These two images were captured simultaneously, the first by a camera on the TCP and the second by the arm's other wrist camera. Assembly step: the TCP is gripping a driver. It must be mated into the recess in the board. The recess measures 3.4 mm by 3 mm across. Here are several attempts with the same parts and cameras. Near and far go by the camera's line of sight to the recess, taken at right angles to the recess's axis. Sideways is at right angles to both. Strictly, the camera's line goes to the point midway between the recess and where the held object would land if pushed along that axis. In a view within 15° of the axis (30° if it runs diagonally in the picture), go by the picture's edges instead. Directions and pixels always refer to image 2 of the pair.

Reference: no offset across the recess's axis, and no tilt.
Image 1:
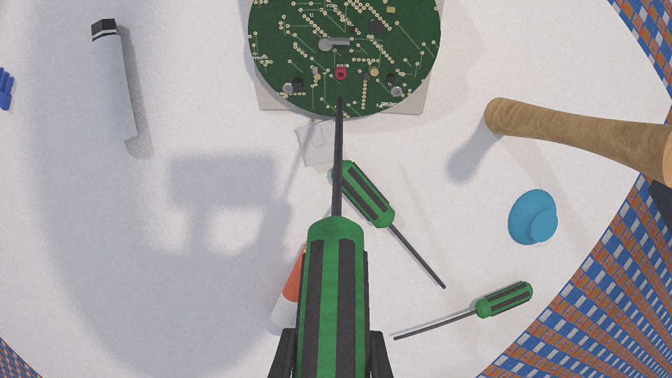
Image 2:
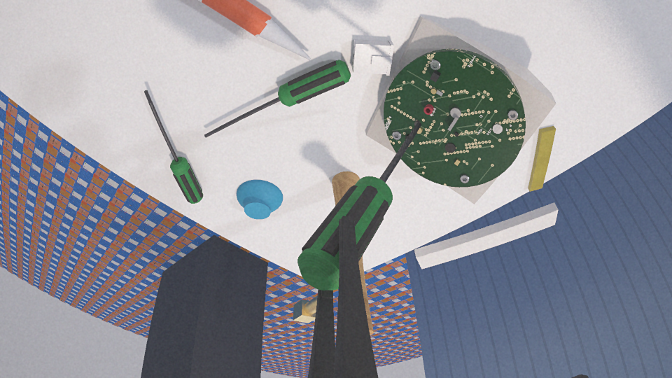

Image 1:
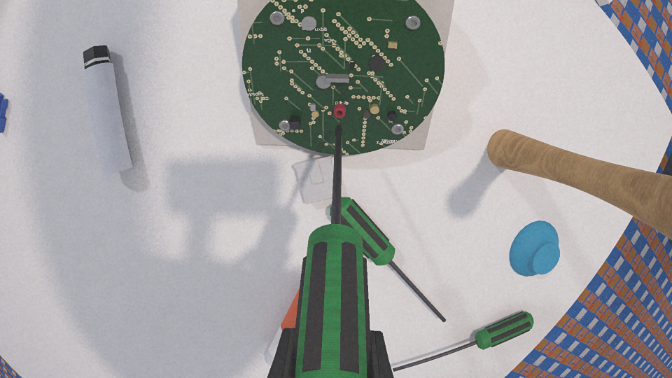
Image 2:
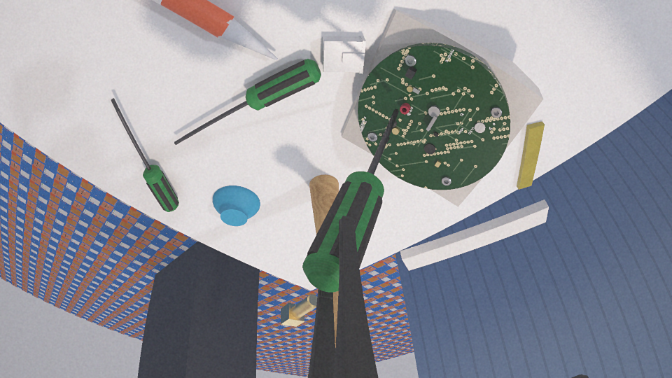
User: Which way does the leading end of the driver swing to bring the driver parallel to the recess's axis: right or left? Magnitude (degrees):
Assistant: Right, 6.0°
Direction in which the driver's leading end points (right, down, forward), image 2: [0.32, -0.61, 0.72]

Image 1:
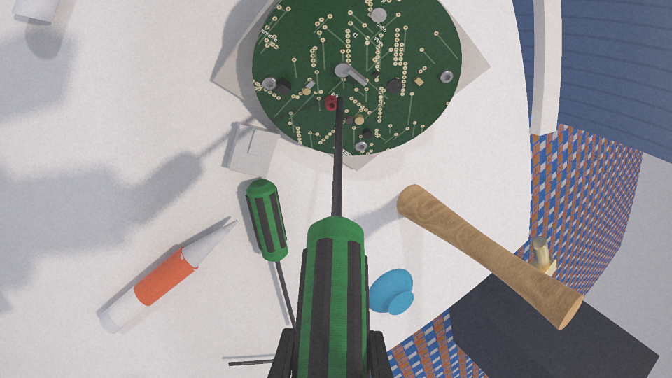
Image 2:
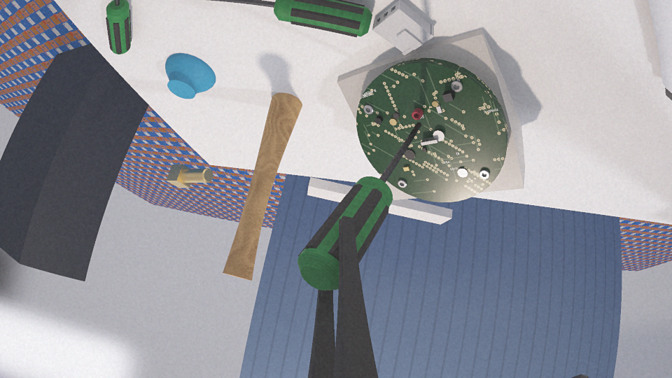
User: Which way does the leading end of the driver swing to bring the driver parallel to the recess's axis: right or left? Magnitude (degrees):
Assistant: 0.0°
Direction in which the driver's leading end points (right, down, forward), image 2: [0.45, -0.54, 0.71]

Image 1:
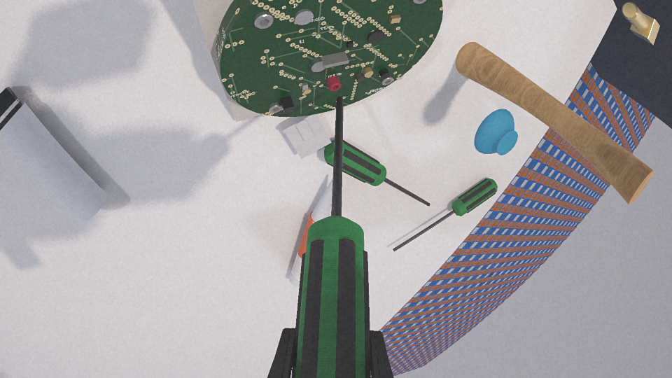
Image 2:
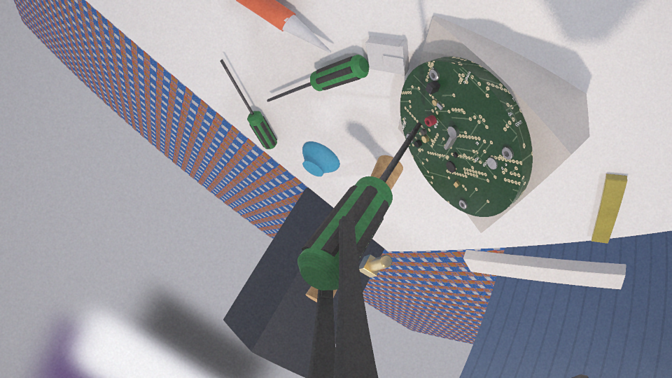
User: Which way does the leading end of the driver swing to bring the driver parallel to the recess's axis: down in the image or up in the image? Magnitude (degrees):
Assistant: Down, 13.4°
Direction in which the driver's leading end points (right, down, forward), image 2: [0.45, -0.54, 0.71]
